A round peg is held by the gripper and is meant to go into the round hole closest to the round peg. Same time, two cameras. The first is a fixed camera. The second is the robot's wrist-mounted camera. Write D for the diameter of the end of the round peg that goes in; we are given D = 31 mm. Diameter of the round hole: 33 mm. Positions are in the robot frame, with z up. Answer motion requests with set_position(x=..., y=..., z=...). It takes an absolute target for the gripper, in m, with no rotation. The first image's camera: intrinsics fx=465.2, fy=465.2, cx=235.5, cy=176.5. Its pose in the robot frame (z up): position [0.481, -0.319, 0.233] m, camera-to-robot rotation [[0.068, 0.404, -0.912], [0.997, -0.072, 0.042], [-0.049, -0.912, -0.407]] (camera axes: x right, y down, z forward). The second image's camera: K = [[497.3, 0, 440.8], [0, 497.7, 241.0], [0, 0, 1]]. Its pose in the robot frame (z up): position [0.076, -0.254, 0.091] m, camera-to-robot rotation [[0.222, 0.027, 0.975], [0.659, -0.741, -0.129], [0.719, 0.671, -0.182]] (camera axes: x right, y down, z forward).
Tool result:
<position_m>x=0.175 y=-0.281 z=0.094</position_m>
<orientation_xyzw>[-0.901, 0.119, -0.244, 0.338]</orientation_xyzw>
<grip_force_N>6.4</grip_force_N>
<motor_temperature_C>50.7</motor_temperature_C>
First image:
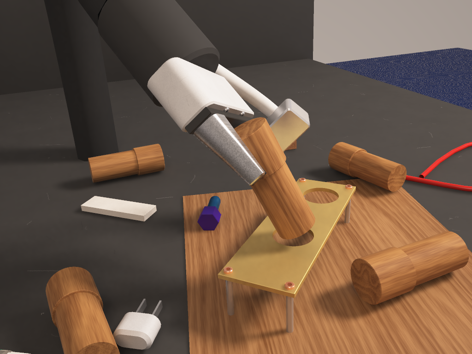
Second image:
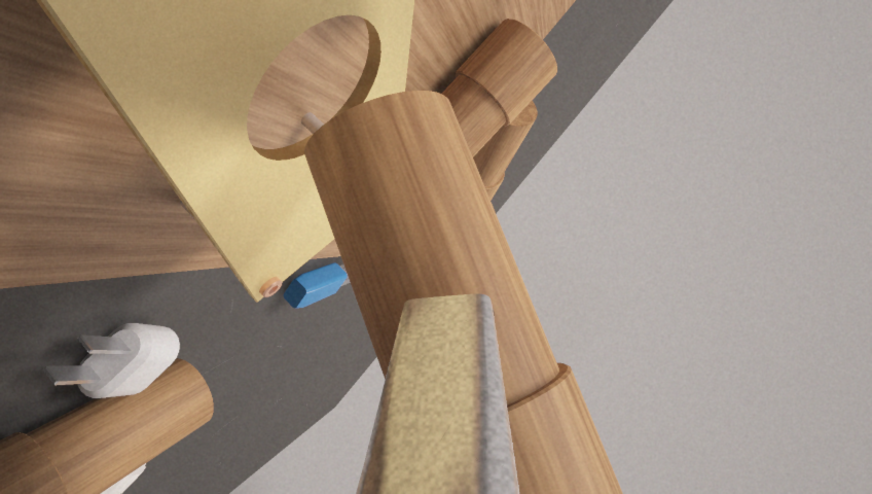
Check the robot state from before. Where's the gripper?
x=0.175 y=-0.281 z=0.094
